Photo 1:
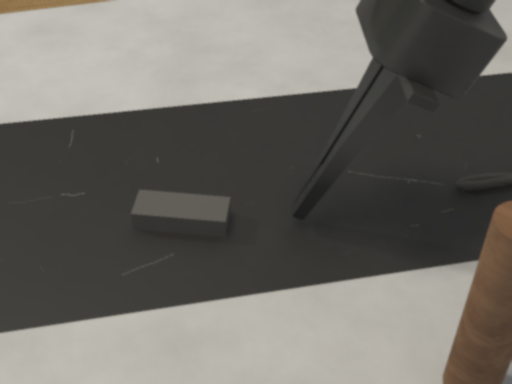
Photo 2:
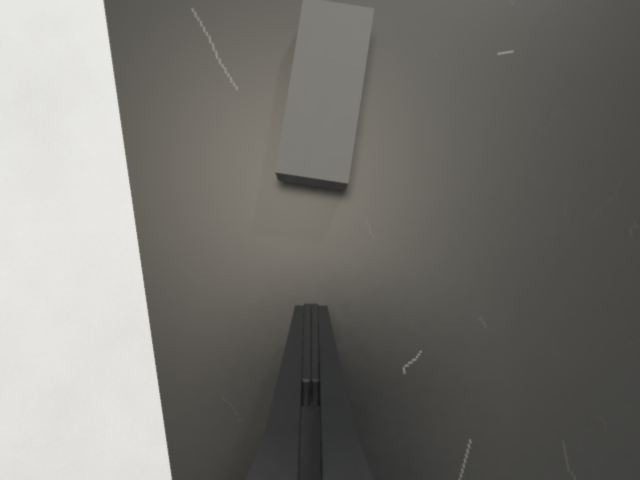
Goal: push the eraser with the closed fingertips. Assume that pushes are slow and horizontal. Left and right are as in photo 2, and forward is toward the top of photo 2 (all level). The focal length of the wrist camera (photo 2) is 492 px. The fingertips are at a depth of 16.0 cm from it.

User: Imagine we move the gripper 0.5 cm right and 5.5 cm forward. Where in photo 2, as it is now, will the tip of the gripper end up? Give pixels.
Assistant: (326, 147)

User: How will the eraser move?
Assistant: It slides along with almost no turn.

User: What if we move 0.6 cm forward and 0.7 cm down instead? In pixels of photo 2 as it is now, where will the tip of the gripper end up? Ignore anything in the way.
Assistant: (311, 295)

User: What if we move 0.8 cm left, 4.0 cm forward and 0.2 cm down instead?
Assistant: (286, 194)

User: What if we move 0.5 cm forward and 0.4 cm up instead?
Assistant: (311, 299)

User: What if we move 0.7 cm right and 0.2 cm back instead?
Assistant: (333, 319)
